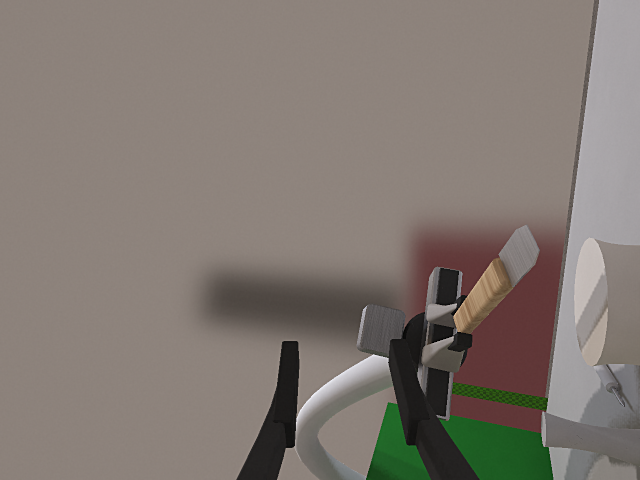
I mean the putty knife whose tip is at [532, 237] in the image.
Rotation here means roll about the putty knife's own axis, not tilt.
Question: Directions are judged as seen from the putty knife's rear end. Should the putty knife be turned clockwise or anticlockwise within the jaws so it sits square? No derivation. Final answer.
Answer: Anticlockwise
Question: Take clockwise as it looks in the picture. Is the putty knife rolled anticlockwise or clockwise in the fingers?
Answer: Anticlockwise
